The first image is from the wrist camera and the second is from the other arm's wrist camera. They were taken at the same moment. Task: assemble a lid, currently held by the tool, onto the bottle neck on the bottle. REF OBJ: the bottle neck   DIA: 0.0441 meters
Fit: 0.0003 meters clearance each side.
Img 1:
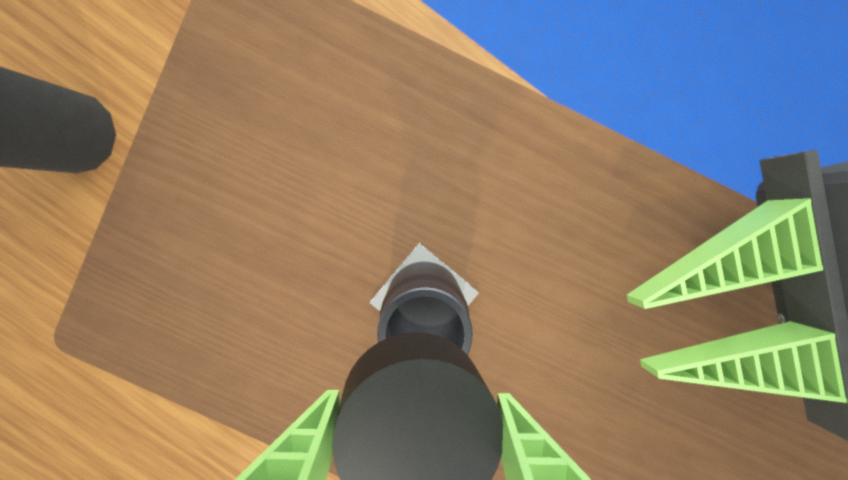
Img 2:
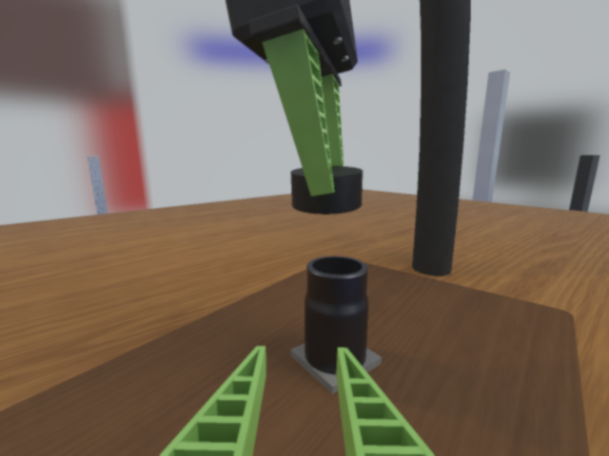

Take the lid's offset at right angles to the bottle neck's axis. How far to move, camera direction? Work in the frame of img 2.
5.4 mm toward the camera.

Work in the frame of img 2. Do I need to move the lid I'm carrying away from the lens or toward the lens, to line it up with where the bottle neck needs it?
I need to move it toward the lens.

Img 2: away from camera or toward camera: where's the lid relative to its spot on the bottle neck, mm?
away from camera, 5.4 mm

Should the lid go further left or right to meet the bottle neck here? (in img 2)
right

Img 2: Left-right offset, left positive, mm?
8.2 mm

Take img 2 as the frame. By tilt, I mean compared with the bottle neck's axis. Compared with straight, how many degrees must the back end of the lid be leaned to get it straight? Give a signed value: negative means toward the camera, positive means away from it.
+6°

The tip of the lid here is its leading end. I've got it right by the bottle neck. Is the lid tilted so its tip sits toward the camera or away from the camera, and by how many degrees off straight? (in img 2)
Tip away from the camera, 6°

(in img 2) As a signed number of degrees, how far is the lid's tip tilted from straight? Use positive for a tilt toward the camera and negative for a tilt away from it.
-6°
